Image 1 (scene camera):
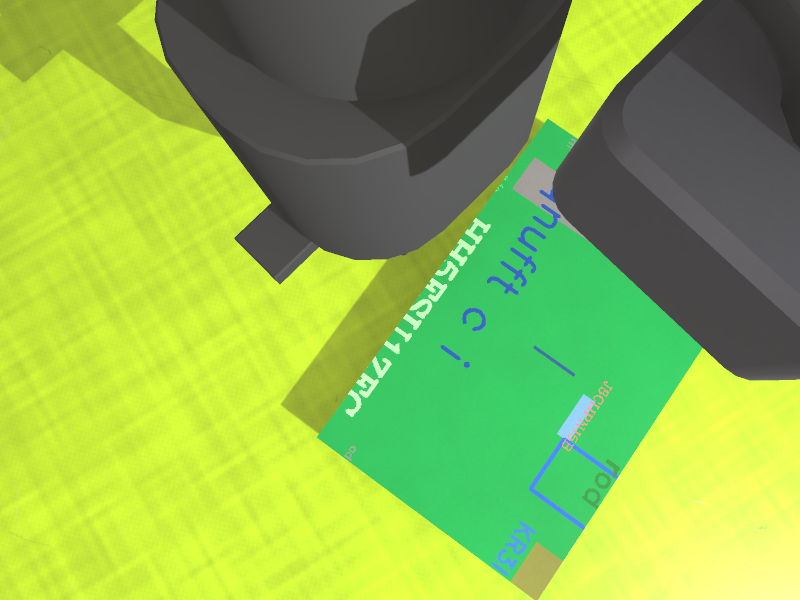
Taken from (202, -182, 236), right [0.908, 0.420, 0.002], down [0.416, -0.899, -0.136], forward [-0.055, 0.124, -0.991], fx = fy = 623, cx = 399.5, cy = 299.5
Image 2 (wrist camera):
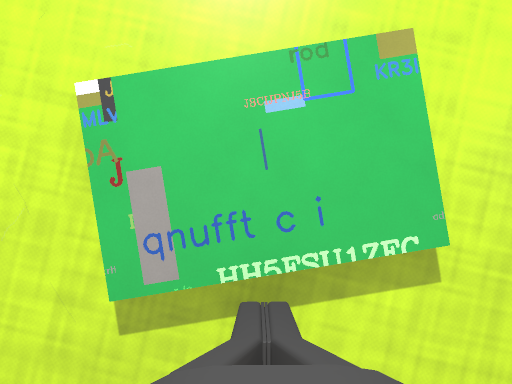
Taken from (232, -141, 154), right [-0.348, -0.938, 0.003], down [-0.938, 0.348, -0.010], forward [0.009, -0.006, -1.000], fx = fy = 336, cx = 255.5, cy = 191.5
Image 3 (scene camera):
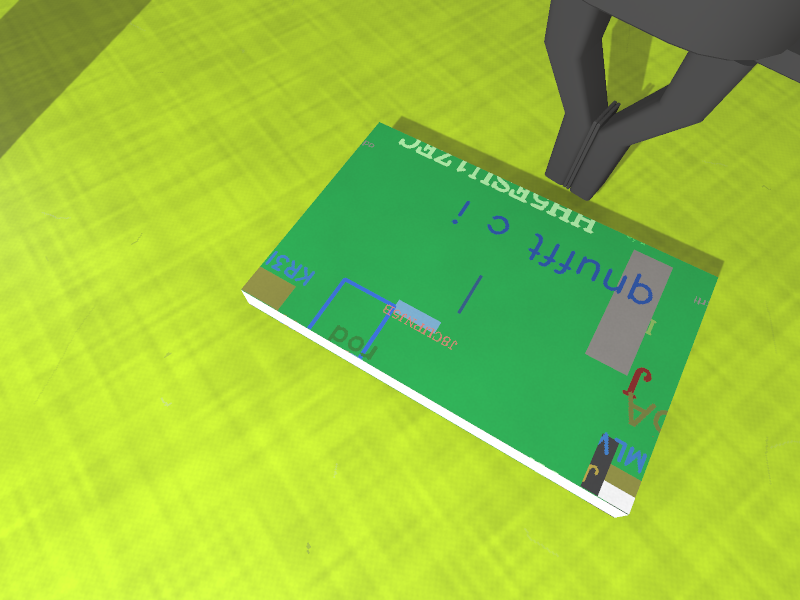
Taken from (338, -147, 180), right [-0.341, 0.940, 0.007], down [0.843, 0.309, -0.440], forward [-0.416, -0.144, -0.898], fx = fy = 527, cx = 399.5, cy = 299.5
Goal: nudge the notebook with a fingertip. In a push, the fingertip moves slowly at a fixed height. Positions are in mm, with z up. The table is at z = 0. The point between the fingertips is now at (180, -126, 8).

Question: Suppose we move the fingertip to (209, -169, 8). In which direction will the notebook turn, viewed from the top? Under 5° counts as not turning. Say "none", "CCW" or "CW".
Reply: CCW

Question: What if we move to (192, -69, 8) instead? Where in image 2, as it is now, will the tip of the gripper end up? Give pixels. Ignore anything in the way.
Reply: (130, 340)

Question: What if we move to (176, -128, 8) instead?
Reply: (273, 327)
